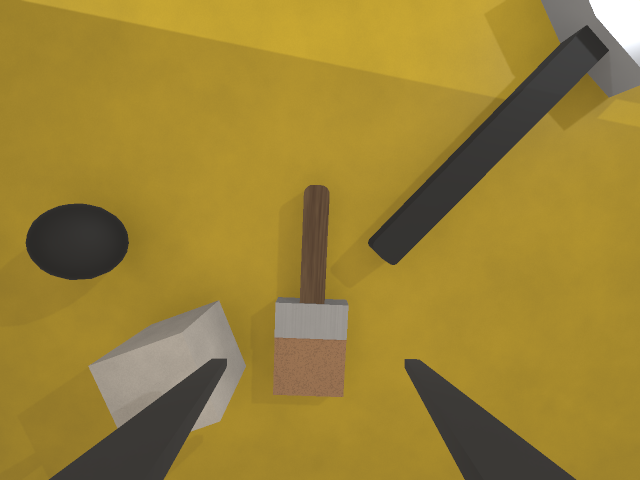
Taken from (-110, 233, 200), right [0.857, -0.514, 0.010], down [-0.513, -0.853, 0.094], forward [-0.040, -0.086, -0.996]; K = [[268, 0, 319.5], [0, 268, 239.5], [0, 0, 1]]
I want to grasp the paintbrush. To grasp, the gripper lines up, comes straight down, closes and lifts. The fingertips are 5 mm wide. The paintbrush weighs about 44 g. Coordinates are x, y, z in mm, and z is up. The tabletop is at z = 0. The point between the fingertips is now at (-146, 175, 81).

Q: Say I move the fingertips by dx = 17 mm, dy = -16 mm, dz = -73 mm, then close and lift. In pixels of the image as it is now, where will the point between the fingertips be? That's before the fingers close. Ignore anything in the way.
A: (347, 314)

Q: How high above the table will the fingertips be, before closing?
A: 8 mm

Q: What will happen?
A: A finger hits the paintbrush on the way in.
